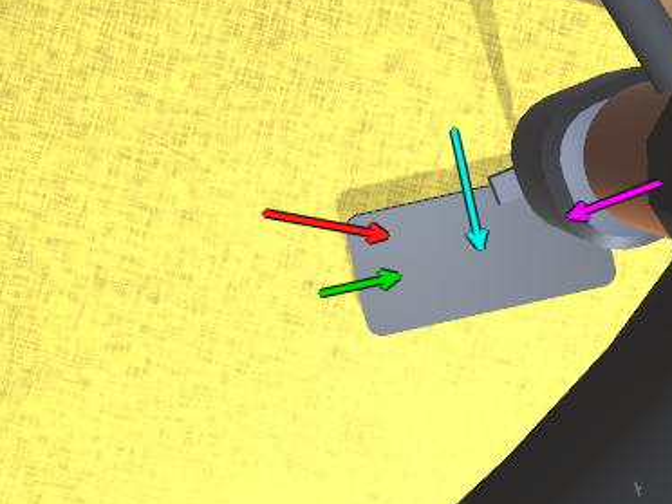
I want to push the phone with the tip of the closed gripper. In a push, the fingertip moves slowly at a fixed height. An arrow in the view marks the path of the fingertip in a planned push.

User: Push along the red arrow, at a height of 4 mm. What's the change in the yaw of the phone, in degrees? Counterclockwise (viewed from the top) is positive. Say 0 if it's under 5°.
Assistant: 0
